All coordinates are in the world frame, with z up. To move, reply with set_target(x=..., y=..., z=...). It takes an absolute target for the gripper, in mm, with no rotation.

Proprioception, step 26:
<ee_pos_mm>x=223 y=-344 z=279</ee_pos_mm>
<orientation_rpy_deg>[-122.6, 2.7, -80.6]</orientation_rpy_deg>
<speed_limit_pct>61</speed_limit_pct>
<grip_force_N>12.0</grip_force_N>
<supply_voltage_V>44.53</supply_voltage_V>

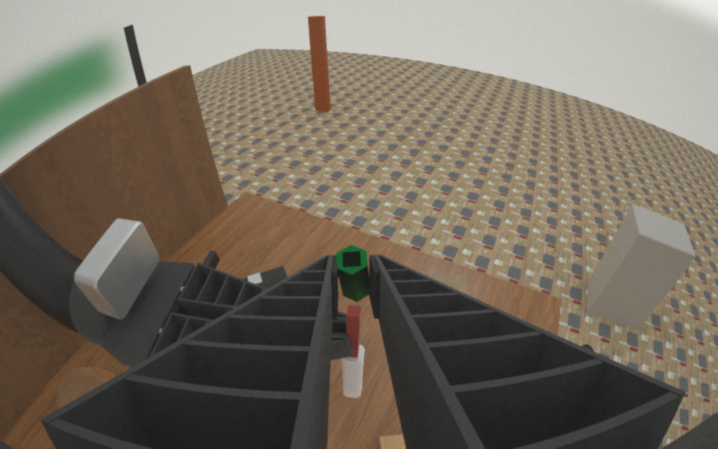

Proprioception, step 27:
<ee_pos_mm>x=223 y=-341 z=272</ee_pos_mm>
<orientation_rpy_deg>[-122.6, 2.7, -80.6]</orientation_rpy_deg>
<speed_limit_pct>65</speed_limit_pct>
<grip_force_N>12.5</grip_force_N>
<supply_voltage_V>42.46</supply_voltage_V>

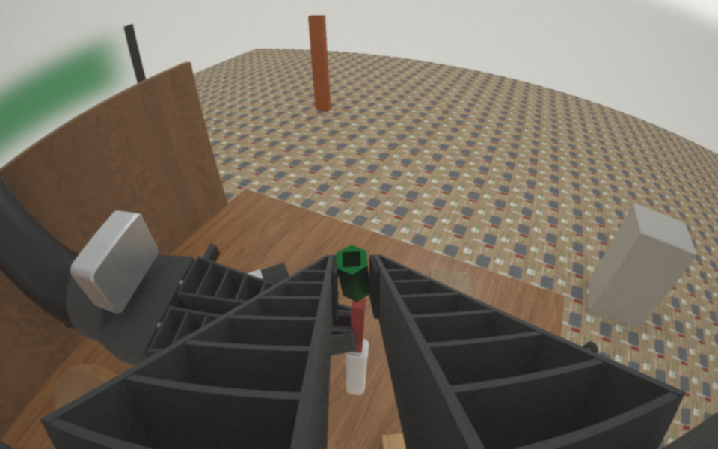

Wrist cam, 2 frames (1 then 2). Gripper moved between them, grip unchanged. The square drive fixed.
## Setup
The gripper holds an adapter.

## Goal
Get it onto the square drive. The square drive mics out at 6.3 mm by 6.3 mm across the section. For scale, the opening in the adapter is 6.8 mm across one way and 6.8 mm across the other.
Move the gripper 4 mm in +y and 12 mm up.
set_target(x=223, y=-337, z=284)
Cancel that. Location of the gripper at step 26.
x=223 y=-344 z=279
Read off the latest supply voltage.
42.46 V
